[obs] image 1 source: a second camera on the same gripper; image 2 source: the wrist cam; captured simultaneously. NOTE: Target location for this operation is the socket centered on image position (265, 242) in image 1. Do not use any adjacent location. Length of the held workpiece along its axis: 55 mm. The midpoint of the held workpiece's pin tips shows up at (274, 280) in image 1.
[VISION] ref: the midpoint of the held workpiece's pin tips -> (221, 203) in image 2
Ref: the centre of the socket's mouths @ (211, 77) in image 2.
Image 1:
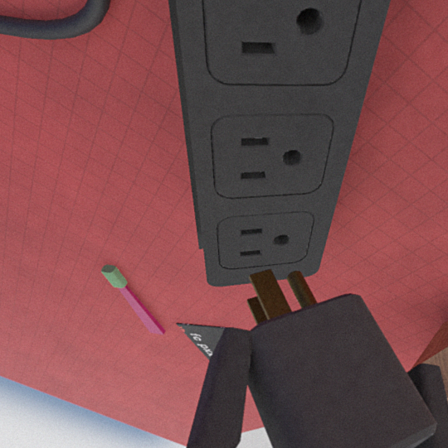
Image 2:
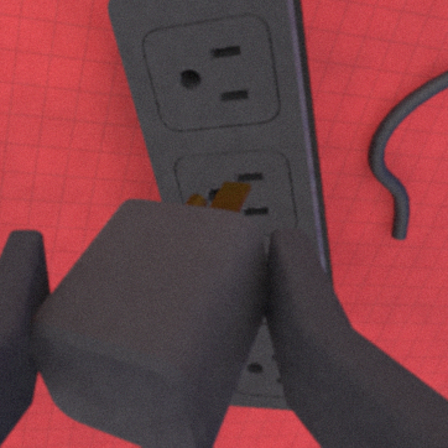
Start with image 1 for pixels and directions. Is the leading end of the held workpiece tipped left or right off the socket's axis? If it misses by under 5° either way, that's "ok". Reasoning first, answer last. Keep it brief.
Leading end at (274, 280)
30 mm back along its center line: (320, 372)
If it were straight, that would be at (295, 380)
The difference has a component of 26.4 px right
At about 3.97 px/mm, that's 26.4 / 3.97 = 6.6 mm
Its back end leans asin(6.6 / 30) = 13° that way, so its leading end points left
Answer: left

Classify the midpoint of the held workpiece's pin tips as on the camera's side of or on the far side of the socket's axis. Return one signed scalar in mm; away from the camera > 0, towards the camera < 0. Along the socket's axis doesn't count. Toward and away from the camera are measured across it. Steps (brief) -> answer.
Image 1: leading end at (274, 280), socket at (265, 242)
Image 2: leading end at (221, 203), socket at (211, 77)
Let g be the gap along the axis, d the offset away from image 1's camera, and s the offset to the right in image 1
s ≈ 0.5 mm
In image 1 it looks 11.3 mm out along the axis: 0.8 g + 0.59 d = 11.3
In image 2 it looks 27.8 mm out along the axis: 0.44 g - 0.71 d + 0.54 s = 27.8
Solving: g = 29.3 mm, d = -20.6 mm
Answer: -20.6

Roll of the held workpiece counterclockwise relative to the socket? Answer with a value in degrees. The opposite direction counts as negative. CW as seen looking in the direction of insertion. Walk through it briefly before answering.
Across its leading end, its midline runs from (247, 288) to (300, 272)
Matched to the socket, that would run from (247, 288) to (300, 271)
So it's rolled about 2° clockwise
Answer: -2

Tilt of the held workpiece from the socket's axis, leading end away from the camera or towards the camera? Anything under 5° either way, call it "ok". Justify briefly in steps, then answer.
If it were straight, the held workpiece would be seen about 59° from end-on
It's seen about 62° from end-on
Its back end leans 62 - 59 = 3° away from the camera, so its leading end points towards the camera
Answer: ok

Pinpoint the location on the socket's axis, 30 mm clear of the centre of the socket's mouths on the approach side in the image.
(280, 314)

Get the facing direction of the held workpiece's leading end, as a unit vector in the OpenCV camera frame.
[-0.44, -0.76, 0.47]

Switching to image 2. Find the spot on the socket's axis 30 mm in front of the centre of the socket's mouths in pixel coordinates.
(191, 133)

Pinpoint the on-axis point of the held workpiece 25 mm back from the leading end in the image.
(180, 275)

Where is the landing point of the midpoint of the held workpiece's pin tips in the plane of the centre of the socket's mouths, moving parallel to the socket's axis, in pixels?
(234, 140)

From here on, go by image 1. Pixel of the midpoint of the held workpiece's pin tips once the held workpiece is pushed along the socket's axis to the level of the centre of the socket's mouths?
(259, 204)

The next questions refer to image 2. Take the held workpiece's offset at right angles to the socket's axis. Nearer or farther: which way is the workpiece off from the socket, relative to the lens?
Farther
